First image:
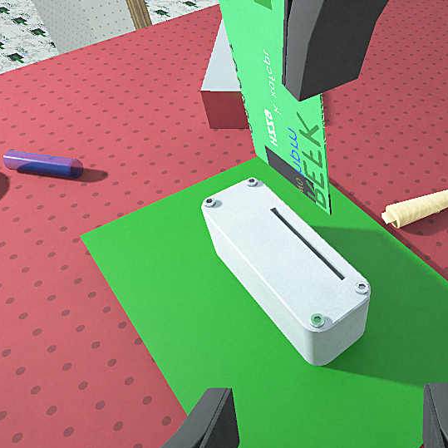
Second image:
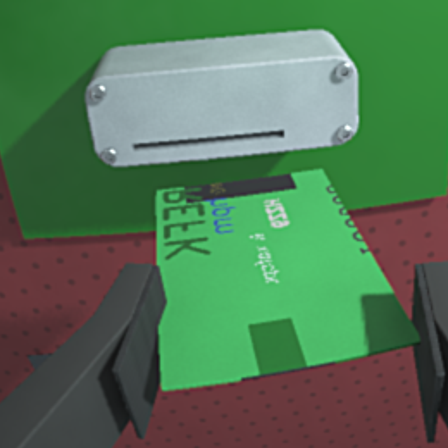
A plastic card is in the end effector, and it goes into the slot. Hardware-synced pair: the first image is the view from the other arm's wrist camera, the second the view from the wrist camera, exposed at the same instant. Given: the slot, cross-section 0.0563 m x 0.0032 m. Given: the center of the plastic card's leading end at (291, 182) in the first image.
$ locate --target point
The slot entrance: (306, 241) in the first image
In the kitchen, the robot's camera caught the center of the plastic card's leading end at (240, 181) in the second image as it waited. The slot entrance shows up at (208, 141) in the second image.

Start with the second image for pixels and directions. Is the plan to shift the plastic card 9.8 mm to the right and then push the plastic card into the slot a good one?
Not yet. That move goes the wrong way. Tilt the plastic card's rear end 3 deg to the left and 2 deg further from the camera, pivoting on its tip. Shift the plastic card 9.8 mm to the left. Then slide it straight in.
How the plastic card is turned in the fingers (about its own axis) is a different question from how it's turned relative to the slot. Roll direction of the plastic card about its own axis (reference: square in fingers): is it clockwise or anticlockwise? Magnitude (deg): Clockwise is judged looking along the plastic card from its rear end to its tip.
0 deg
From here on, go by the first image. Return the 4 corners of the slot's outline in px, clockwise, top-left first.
(270, 209), (275, 207), (347, 276), (341, 280)
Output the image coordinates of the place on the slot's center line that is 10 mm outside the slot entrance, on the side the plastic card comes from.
(305, 227)
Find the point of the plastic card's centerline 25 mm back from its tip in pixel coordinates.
(282, 132)
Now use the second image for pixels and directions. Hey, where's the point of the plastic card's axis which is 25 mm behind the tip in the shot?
(251, 220)
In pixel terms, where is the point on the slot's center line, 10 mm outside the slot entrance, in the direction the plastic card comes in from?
(208, 153)
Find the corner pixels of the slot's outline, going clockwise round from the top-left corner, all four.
(131, 144), (284, 129), (284, 137), (132, 151)
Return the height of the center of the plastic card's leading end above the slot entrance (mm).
30.3
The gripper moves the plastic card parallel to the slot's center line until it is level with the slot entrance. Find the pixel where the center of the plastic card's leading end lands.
(234, 140)
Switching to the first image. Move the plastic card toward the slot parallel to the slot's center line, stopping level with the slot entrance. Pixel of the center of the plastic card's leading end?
(295, 228)
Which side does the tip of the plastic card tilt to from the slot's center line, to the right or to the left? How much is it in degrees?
4 deg right
